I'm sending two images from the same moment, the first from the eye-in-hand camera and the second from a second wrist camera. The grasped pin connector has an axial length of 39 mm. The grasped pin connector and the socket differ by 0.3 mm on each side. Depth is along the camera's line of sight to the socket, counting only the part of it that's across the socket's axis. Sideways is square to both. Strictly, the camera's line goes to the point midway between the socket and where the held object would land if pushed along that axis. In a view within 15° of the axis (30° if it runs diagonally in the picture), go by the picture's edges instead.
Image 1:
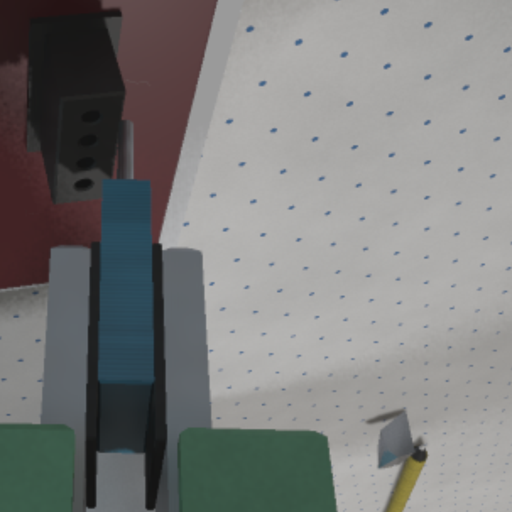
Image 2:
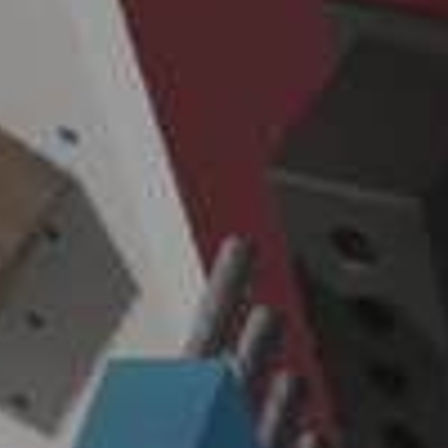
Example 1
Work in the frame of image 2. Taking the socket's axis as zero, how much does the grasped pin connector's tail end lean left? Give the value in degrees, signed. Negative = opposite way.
-11

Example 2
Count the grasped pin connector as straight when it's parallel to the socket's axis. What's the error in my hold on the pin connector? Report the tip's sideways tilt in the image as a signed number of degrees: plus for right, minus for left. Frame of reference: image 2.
-11°

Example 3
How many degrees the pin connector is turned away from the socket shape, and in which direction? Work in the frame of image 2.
4° counterclockwise

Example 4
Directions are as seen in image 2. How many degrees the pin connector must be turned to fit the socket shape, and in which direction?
4° clockwise

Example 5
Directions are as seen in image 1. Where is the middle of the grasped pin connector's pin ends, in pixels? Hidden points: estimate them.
x=124, y=158

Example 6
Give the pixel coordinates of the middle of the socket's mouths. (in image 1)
x=87, y=153

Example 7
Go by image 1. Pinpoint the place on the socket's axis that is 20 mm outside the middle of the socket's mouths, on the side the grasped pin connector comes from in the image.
x=117, y=272

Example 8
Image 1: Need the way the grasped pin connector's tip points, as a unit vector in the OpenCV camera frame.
[0.03, -0.80, 0.60]

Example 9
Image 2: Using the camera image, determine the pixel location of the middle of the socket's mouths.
x=377, y=350

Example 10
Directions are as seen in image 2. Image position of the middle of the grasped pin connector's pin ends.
x=281, y=351

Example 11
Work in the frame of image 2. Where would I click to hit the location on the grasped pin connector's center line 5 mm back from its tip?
x=260, y=413

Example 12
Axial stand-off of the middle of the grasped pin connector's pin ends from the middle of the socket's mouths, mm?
2 mm

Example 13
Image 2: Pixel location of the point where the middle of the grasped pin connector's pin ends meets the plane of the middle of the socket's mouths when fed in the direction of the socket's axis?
x=295, y=331

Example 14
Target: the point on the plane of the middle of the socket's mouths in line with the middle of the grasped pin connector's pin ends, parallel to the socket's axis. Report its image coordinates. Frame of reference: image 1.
x=121, y=149

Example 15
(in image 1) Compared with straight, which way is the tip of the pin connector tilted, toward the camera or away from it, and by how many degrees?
Away from the camera, 3°

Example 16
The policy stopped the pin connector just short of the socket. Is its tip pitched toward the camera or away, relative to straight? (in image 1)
Its tip is pitched away from the camera.

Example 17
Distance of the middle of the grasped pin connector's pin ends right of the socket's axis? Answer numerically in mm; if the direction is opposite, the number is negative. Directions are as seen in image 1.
+5

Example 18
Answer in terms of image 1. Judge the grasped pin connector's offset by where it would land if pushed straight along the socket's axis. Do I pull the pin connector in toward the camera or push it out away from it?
Pull it in toward the camera, 1 mm.
